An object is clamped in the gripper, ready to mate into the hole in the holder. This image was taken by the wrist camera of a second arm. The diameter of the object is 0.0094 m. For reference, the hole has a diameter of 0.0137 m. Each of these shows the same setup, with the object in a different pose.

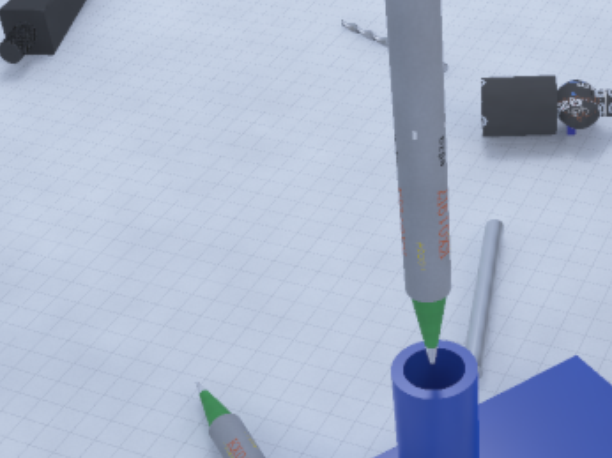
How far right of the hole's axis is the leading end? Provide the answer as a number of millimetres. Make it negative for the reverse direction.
-0.4

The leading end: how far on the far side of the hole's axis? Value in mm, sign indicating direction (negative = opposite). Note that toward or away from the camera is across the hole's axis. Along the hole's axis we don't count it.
-2.0

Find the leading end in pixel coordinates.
(432, 362)

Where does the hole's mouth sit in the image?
(434, 368)

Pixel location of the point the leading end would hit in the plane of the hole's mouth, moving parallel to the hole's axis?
(433, 374)

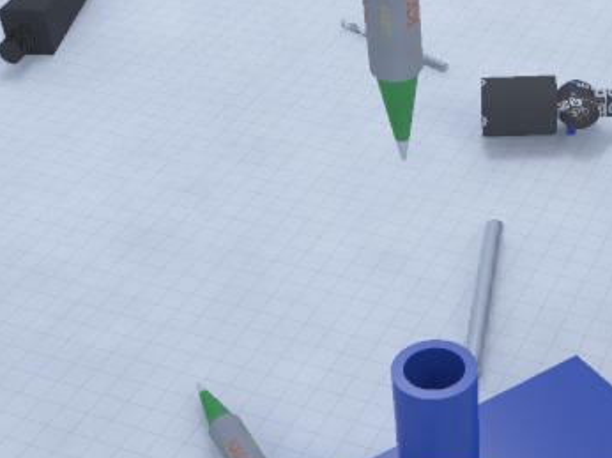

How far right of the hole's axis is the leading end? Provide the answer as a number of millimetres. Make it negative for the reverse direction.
-3.6

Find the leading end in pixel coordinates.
(404, 158)

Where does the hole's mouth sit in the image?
(434, 368)

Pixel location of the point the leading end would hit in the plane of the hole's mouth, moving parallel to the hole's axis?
(417, 369)

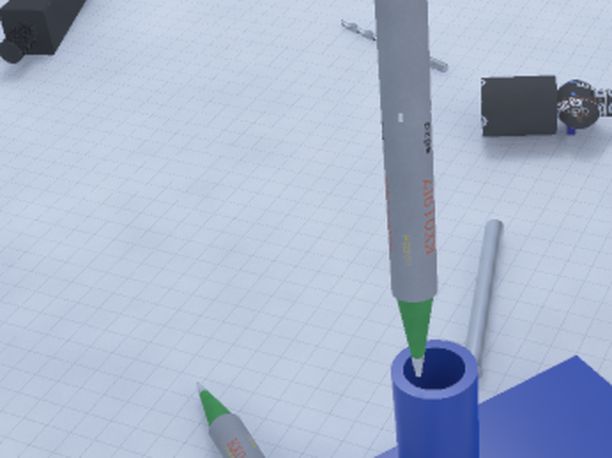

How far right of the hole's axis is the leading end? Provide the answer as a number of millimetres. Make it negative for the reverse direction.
-3.4

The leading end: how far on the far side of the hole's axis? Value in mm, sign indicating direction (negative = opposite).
-5.8

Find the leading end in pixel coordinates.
(418, 375)

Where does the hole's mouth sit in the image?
(434, 368)

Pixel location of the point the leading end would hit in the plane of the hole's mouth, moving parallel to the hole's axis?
(419, 388)

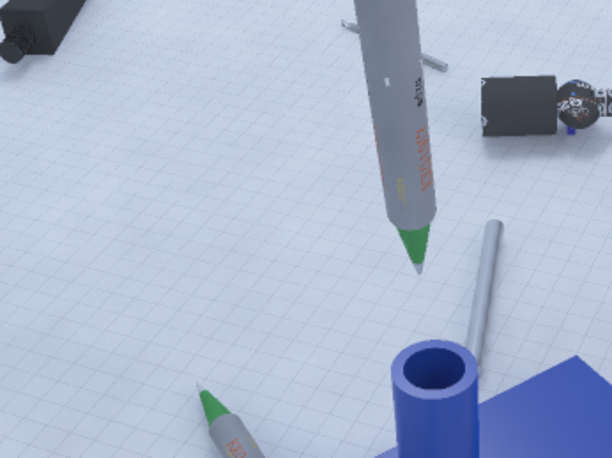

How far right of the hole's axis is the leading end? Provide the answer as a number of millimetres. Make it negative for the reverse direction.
-2.0

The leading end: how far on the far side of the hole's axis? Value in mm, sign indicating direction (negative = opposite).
-0.2

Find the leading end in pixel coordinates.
(419, 273)

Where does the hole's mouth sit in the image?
(434, 368)

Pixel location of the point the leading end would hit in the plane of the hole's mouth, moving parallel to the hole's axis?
(425, 369)

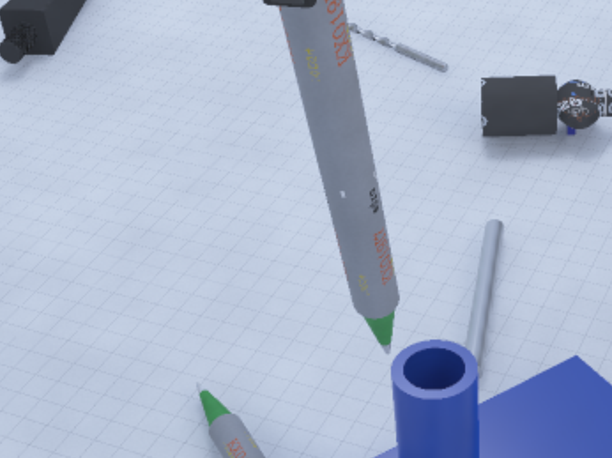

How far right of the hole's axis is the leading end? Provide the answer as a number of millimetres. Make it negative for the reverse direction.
-9.8

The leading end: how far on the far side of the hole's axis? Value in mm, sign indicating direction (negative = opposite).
-1.1

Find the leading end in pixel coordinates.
(387, 352)

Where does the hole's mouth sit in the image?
(434, 368)

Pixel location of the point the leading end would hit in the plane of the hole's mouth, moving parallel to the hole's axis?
(389, 375)

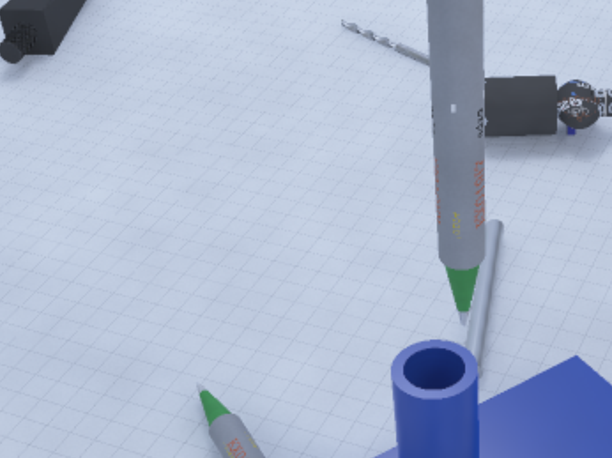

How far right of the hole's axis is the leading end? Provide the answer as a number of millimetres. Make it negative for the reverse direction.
6.7

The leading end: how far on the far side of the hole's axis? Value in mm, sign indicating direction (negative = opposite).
1.9

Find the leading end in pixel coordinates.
(463, 324)

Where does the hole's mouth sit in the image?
(434, 368)

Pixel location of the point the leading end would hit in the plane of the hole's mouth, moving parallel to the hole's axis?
(464, 361)

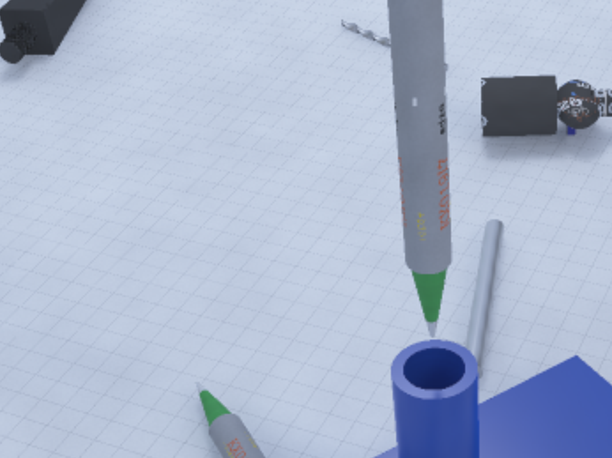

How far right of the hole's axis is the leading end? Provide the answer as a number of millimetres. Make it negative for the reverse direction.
0.0

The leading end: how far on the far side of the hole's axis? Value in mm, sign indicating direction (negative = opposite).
0.0

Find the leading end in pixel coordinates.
(432, 336)

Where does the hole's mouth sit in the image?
(434, 368)

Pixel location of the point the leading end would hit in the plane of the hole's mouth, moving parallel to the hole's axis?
(434, 368)

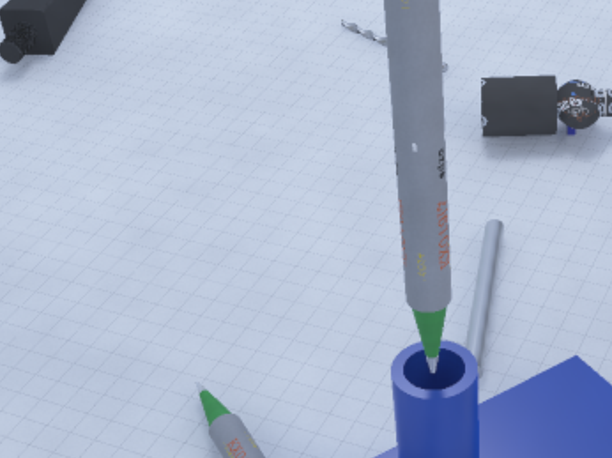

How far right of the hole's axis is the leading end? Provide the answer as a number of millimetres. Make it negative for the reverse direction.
-0.3

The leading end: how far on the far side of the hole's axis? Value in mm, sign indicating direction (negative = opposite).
-1.9

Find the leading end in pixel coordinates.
(433, 371)

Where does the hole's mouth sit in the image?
(434, 368)

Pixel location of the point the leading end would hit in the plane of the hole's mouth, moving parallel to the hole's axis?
(433, 374)
